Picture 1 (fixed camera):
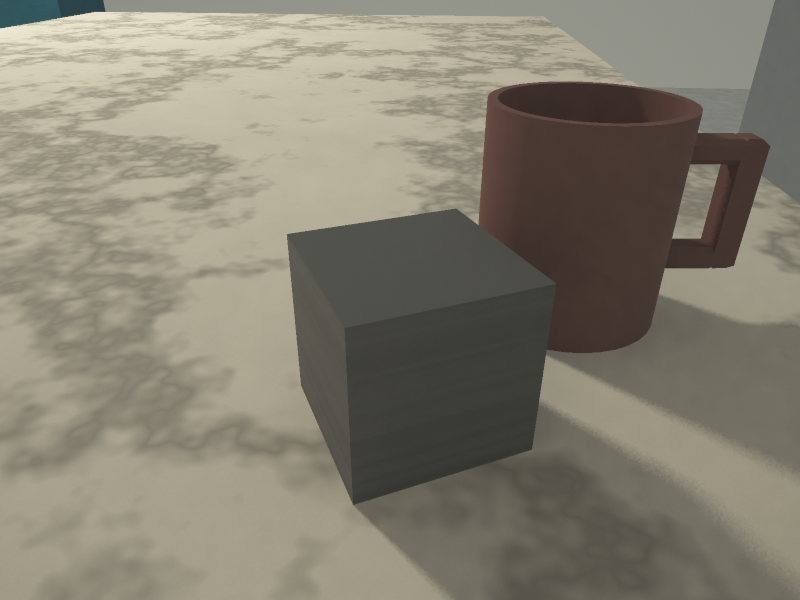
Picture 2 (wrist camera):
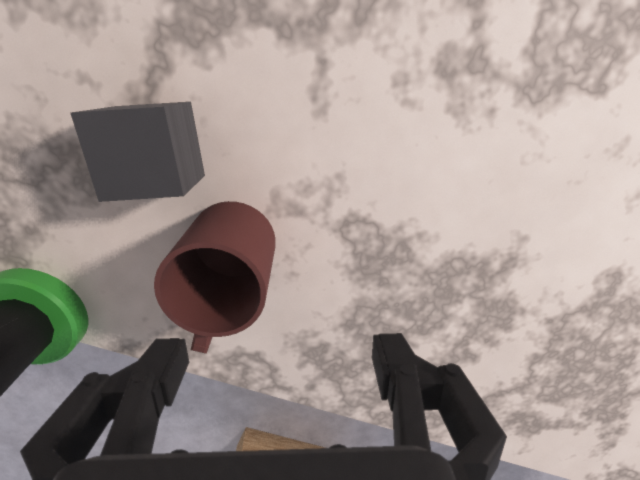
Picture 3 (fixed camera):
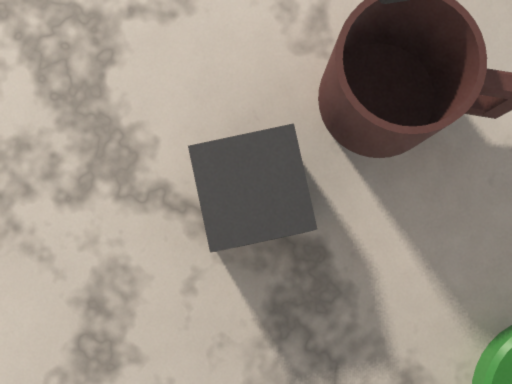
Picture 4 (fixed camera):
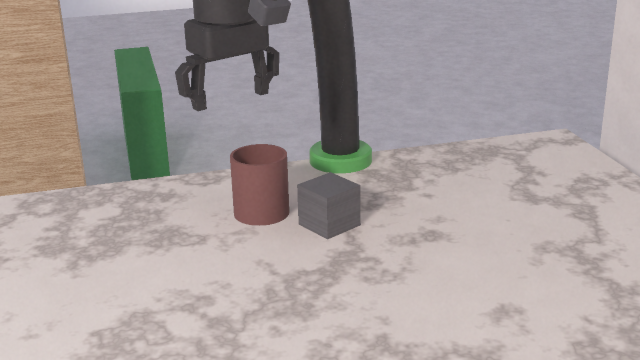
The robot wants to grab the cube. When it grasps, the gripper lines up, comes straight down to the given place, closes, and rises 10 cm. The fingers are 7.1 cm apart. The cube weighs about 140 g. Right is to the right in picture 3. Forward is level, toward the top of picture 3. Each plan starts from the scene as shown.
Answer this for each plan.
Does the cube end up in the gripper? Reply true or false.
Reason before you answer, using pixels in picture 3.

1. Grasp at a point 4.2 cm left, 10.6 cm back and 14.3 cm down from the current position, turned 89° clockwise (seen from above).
Open fingertips: (176, 207) and (307, 184)
Their height above the table: 2.6 cm
Way in: clear.
The fingers overlap it by 2.8 cm from their tips.
Width at the pads: 5.3 cm
Once gripped, the pads press on it head-on.
Weight: about 140 g
Center of mass: (252, 192), 0.2 cm horizontally from the middle of where it's gripped
The pads can hold that.
Answer: true

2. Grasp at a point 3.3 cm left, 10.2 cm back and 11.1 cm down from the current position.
Open fingertips: (247, 112) and (269, 255)
Their height above the table: 5.8 cm
Way in: clear.
Between the pads: nothing. They close 0.4 cm short of it.
Answer: false

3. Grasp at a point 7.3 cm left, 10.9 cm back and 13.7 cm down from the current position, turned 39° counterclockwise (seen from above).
Open fingertips: (133, 155) and (232, 246)
Their height above the table: 3.2 cm
Way in: a finger hits the cube at (229, 248).
Answer: false

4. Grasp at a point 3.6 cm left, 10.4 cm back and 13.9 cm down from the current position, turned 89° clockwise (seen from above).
Open fingertips: (186, 203) and (318, 180)
Their height above the table: 3.0 cm
Way in: clear.
The fingers overlap it by 2.4 cm from their tips.
Width at the pads: 5.4 cm
Once gripped, the pads press on it head-on.
Weight: about 140 g
Center of mass: (252, 192), 0.1 cm horizontally from the middle of where it's gripped
The pads can hold that.
Answer: true

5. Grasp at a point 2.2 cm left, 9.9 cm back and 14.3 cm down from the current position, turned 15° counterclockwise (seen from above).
Open fingertips: (252, 123) and (305, 243)
Their height above the table: 2.6 cm
Way in: clear.
The fingers overlap it by 2.8 cm from their tips.
Width at the pads: 5.6 cm
Once gripped, the pads press on it about 10° from head-on.
Weight: about 140 g
Center of mass: (252, 192), 1.6 cm horizontally from the middle of where it's gripped
The pads can hold that.
Answer: true
